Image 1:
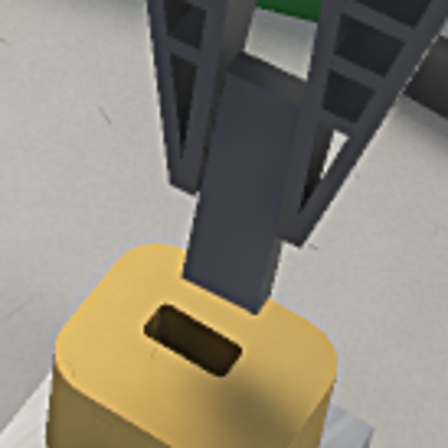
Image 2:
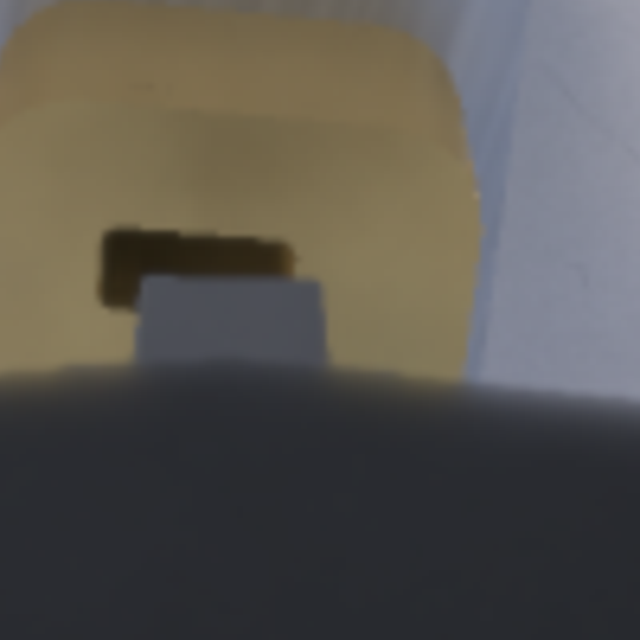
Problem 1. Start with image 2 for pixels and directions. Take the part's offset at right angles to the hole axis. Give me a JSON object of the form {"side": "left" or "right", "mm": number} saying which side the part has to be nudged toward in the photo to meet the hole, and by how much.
{"side": "left", "mm": 2.1}
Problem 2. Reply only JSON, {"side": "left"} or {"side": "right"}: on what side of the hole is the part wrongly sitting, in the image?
{"side": "right"}
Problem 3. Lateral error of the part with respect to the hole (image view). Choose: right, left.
Right
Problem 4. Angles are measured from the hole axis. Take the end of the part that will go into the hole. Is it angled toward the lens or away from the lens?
Away from the lens
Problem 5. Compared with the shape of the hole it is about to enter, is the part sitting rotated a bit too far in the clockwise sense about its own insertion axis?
No
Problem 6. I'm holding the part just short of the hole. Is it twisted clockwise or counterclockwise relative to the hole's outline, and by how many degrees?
Counterclockwise, 4 degrees.
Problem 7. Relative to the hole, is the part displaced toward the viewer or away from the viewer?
Toward the viewer
